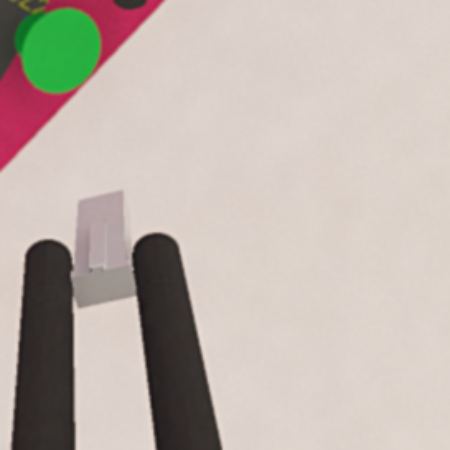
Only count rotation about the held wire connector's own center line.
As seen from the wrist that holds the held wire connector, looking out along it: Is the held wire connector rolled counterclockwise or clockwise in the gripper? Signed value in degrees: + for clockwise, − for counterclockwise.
-11.6
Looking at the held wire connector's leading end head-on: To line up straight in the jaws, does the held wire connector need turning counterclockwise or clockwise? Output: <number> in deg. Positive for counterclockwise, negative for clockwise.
+11.6
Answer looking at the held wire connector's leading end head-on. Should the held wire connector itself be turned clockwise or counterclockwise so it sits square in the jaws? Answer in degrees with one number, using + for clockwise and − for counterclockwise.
-11.6
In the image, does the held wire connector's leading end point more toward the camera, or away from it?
away
